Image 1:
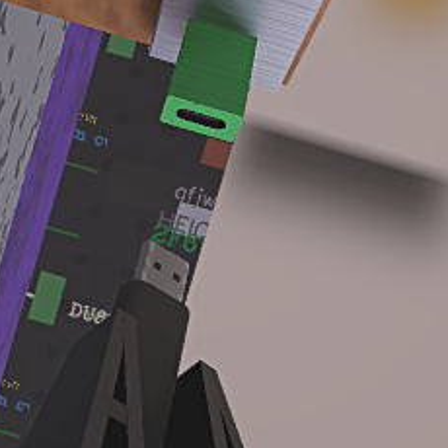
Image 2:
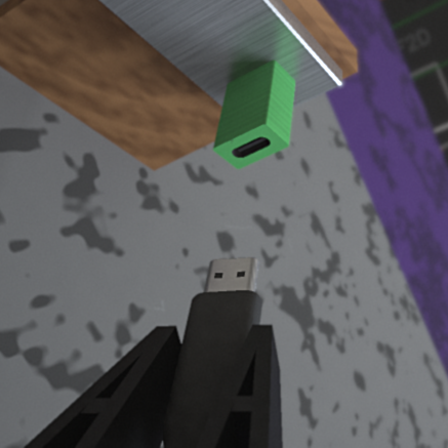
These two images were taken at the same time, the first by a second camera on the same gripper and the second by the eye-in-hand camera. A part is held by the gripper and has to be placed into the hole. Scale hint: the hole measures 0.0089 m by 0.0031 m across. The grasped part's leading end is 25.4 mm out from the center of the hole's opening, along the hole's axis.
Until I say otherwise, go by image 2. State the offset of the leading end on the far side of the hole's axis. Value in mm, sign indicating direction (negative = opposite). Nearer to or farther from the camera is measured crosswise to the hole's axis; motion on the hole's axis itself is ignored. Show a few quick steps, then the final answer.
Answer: Image 2: leading end at [234, 261], hole at [251, 147]
Image 1: leading end at [166, 253], hole at [201, 119]
Let g be the gap along the axis, d the offset away from image 2's camera, and s the offset to the right in image 2
s ≈ 0.3 mm
In image 2 it looks 19.6 mm out along the axis: 0.75 g + 0.66 d = 19.6
In image 1 it looks -0.5 mm across the axis (right is positive): -0.79 d + 0.62 s = -0.5
Solving: g = 25.4 mm, d = 0.9 mm
=> 0.9

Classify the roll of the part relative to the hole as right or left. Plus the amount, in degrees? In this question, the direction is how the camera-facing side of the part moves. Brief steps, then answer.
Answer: Across its leading end, its midline runs from [210, 262] to [258, 260]
Matched to the hole, that would run from [216, 268] to [253, 254]
So it's rolled about 28° right
=> right, 28 degrees

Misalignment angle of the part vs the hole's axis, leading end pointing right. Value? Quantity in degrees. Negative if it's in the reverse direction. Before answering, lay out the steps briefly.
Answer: Leading end at [234, 261]
20 mm back along its center line: [213, 378]
If it were straight, that would be at [216, 379]
The difference has a component of 2.5 px left
At about 7.11 px/mm, that's 2.5 / 7.11 = 0.4 mm
Its back end leans asin(0.4 / 20) = 1° that way, so its leading end points right
=> 1
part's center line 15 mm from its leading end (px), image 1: [142, 353]
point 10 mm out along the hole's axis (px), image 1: [190, 166]
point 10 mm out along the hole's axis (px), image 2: [244, 187]
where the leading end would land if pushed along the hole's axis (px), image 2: [252, 150]
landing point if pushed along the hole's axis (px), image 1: [197, 121]

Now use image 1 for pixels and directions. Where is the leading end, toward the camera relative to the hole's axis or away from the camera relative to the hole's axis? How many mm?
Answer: away, 0.8 mm
